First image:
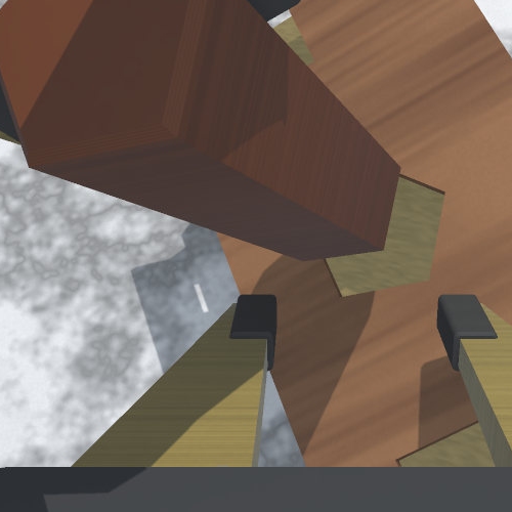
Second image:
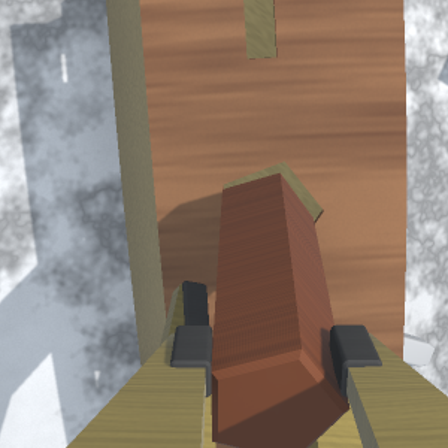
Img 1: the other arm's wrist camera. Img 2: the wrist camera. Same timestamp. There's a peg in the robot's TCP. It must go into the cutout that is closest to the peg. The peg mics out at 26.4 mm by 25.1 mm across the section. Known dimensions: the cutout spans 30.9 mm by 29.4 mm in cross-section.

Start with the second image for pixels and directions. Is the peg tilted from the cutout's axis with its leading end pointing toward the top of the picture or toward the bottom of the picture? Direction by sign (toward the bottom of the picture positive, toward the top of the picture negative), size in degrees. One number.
-11

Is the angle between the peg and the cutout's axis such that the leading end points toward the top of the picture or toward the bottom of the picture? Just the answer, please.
Up

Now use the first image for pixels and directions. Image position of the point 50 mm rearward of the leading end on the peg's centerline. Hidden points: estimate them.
[236, 133]

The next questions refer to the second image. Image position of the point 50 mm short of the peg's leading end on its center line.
[268, 310]

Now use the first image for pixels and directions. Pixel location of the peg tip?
[339, 200]

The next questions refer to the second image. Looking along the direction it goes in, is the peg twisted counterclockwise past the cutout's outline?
No.

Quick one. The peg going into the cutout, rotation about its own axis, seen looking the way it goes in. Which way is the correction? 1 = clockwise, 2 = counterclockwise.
2

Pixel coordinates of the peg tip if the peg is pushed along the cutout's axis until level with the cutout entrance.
[260, 204]

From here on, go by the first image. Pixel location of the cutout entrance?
[376, 229]

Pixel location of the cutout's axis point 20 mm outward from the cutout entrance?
[346, 195]

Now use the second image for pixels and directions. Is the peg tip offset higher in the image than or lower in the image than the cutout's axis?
Higher

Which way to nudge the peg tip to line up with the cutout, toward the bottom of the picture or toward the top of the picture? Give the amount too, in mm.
Down, 3 mm

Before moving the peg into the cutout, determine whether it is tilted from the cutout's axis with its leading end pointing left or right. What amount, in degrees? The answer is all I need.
Right, 1°

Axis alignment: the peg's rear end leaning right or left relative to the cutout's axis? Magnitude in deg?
Left, 1°

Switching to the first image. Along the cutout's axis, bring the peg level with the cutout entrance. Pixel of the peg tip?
[360, 223]

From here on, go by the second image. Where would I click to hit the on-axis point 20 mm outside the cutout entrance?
[274, 231]

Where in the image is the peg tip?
[263, 215]

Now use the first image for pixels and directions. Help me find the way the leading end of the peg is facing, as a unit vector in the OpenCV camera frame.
[0.32, 0.11, 0.94]

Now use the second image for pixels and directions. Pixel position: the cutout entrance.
[269, 213]
